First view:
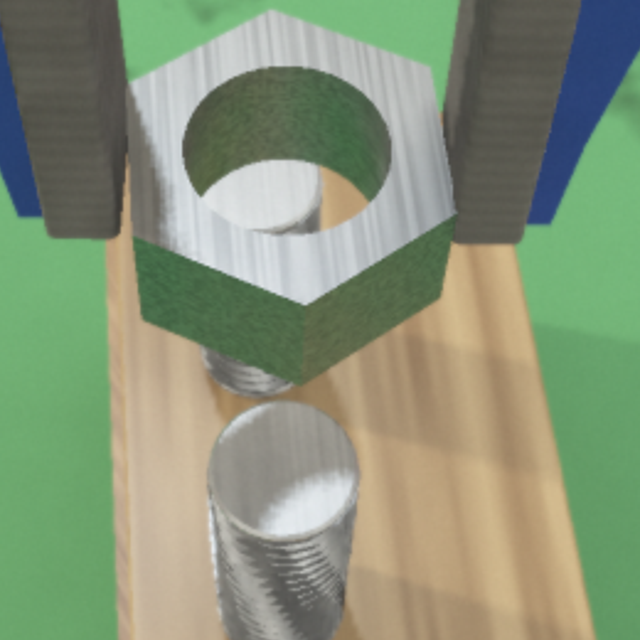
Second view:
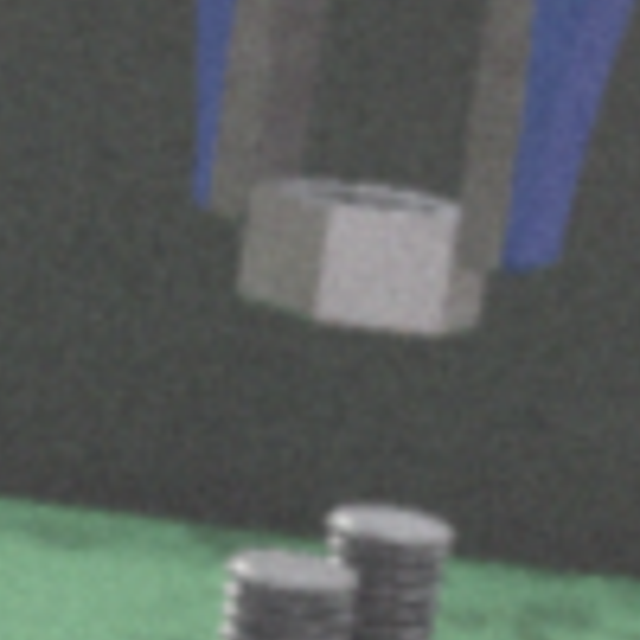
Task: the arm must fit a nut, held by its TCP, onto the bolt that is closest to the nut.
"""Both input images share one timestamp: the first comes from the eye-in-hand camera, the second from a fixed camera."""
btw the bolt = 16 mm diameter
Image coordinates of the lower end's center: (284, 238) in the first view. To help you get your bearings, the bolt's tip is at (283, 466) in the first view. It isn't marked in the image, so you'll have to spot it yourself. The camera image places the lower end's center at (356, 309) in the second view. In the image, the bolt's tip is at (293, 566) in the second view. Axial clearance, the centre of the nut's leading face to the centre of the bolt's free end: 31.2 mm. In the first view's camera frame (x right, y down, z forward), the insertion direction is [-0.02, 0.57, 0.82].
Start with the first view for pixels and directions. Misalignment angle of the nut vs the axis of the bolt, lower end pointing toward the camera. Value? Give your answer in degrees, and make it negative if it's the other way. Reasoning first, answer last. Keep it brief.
If it were straight, the nut would be seen about 32° from end-on
It's seen about 33° from end-on
Its upper end leans 33 - 32 = 1° away from the camera, so its lower end points toward the camera
=> 1
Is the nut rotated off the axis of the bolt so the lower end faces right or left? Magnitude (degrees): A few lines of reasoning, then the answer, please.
Lower end at (284, 238)
10 mm back along its center line: (286, 173)
If it were straight, that would be at (285, 174)
The difference has a component of 1.2 px right
At about 12.07 px/mm, that's 1.2 / 12.07 = 0.1 mm
Its upper end leans asin(0.1 / 10) = 1° that way, so its lower end points left
=> left, 1°
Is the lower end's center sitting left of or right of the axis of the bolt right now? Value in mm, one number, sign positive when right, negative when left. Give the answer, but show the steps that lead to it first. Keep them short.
Lower end at (284, 238), bolt at (283, 466)
Gap along the axis ≈ 31.2 mm
Pushed straight on, it lands at (282, 396)
Its miss has a component of 2.5 px left
Scale that way ≈ 9.69 px/mm
Offset = 2.5 / 9.69 = 0.3 mm
=> -0.3
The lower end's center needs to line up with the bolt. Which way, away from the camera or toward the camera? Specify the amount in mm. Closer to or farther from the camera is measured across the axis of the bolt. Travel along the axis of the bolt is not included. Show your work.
The first view: lower end at (284, 238), bolt at (283, 466)
The second view: lower end at (356, 309), bolt at (293, 566)
Let g be the gap along the axis, d the offset away from the first view's camera, and s the offset to the right in the first view
s ≈ -0.3 mm
In the first view it looks 19.8 mm out along the axis: 0.4 g + 0.92 d = 19.8
In the second view it looks 32.1 mm out along the axis: 0.97 g + 0.21 d - 0.1 s = 32.1
Solving: g = 31.4 mm, d = 7.9 mm
=> toward, 7.9 mm
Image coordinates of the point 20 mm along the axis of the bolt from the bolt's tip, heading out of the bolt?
(284, 377)
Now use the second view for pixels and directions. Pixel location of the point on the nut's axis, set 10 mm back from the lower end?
(369, 229)
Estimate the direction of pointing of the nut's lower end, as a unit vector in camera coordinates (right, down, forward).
[-0.13, 0.98, 0.14]
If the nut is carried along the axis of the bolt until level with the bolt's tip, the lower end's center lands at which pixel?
(321, 557)
